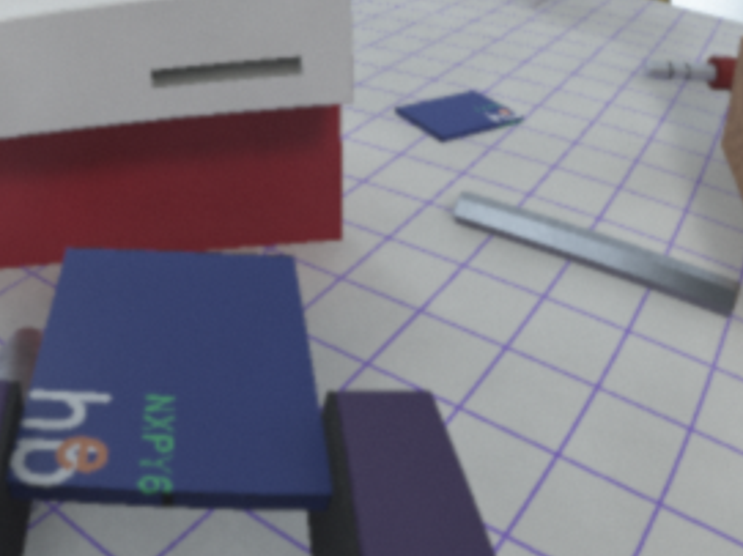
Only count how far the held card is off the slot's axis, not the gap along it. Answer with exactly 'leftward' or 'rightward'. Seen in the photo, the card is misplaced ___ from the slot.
leftward
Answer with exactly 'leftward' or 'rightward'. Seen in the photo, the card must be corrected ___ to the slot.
rightward
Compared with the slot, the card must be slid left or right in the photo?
Right
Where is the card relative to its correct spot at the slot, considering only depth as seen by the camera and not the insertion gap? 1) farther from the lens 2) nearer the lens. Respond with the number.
1
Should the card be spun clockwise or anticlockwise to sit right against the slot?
anticlockwise
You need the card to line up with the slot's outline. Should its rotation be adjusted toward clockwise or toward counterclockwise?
It should be adjusted toward counterclockwise.
